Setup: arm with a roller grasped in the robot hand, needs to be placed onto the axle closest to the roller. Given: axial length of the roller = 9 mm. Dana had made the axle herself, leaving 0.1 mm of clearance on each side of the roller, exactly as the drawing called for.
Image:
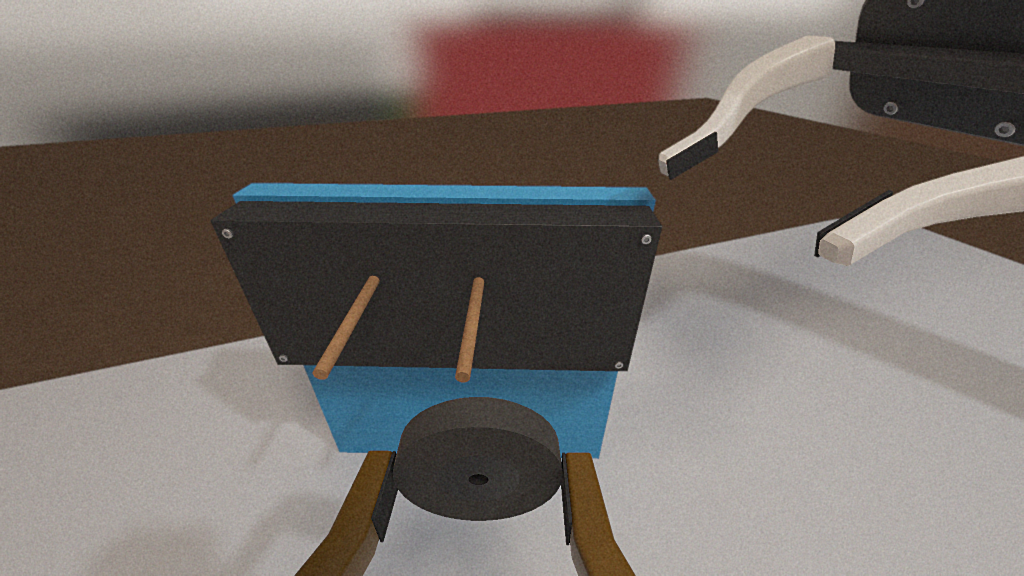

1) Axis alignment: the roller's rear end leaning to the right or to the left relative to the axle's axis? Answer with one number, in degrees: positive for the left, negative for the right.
-2
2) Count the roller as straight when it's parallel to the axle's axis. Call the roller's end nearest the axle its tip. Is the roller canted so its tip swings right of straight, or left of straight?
Left
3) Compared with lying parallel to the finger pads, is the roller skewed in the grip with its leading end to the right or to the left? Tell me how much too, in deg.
Left, 2 degrees
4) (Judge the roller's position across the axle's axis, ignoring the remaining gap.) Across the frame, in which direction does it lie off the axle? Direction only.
right
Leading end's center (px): (480, 447)
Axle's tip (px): (462, 377)
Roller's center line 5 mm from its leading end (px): (479, 464)
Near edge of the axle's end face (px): (463, 372)
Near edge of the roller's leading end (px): (489, 395)
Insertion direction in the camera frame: [0.02, -0.56, 0.82]
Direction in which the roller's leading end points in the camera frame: [-0.02, -0.57, 0.82]
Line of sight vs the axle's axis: 48 degrees
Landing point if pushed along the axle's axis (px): (487, 379)
